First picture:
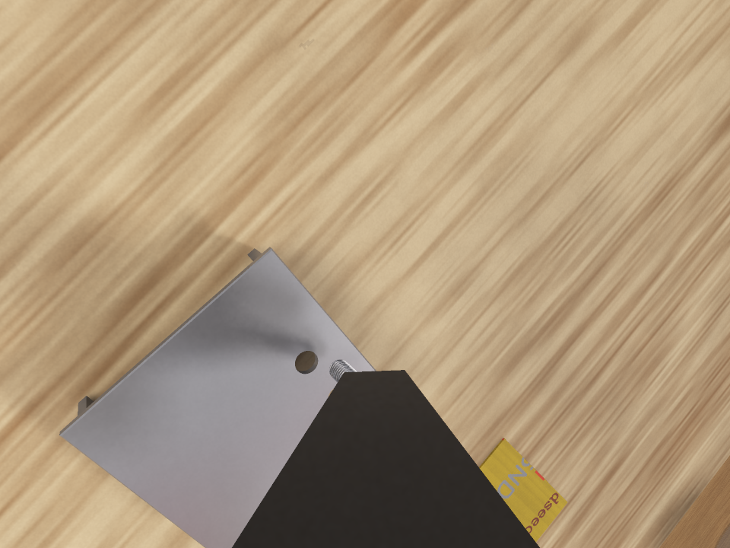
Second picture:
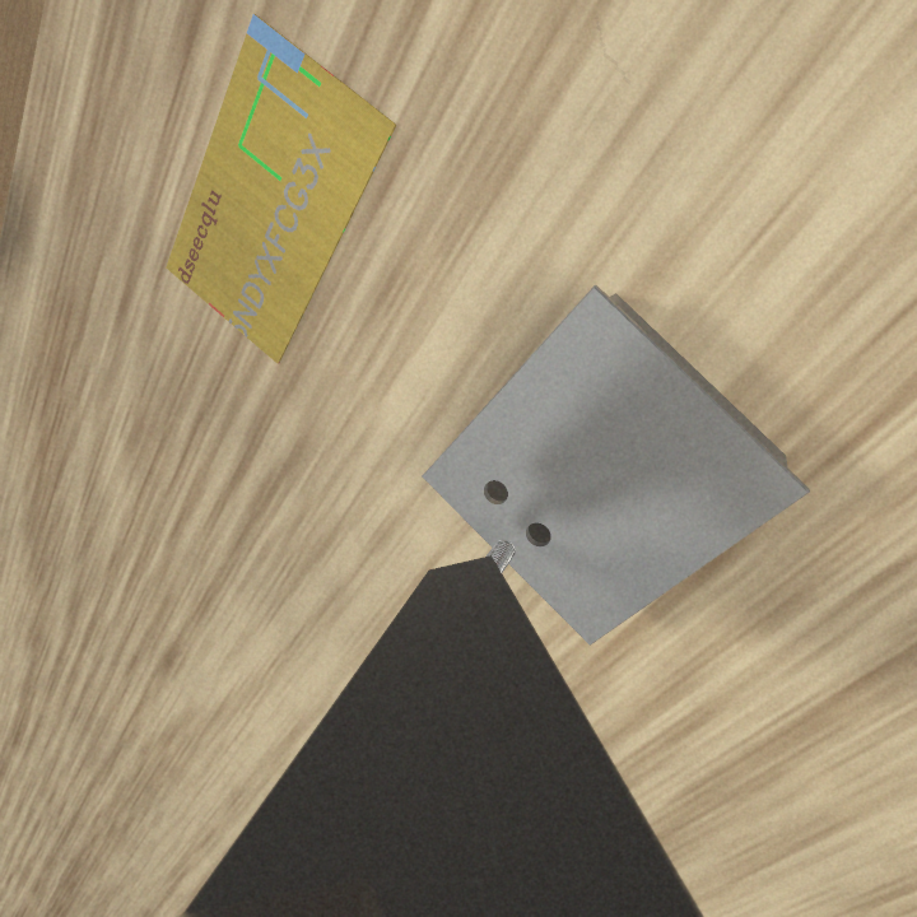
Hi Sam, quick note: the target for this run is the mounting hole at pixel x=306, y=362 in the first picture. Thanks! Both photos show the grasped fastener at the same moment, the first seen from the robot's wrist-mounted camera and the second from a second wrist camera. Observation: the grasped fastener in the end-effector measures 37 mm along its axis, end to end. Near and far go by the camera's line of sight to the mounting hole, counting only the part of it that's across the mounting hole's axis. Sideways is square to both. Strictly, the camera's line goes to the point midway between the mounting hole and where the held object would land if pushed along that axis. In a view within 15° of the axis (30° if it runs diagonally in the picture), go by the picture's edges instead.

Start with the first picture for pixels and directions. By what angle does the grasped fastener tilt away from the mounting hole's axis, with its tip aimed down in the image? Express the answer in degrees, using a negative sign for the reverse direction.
0.0
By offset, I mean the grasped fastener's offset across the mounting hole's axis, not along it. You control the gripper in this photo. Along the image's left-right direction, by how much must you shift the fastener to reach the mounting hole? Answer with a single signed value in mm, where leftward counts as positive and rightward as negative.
+7 mm
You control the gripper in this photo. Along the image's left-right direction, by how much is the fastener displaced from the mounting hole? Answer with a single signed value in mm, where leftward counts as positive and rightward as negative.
-7 mm
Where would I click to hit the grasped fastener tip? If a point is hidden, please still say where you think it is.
(338, 368)
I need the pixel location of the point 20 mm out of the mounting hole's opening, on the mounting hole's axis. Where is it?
(330, 388)
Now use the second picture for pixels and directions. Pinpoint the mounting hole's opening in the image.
(538, 534)
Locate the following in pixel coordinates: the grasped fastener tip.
(505, 549)
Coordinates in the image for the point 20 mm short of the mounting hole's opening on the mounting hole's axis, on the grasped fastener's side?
(515, 569)
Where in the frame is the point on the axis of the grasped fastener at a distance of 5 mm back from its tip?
(499, 557)
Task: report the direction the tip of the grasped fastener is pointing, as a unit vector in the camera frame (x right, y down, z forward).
[0.39, -0.32, 0.86]
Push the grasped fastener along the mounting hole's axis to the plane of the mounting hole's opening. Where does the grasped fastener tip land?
(515, 535)
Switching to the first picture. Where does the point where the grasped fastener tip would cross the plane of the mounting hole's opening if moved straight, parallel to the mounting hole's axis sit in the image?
(328, 358)
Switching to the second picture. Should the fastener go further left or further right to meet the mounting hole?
right
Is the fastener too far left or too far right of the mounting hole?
left
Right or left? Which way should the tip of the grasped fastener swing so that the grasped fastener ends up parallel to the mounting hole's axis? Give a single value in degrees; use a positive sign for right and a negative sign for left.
0.0
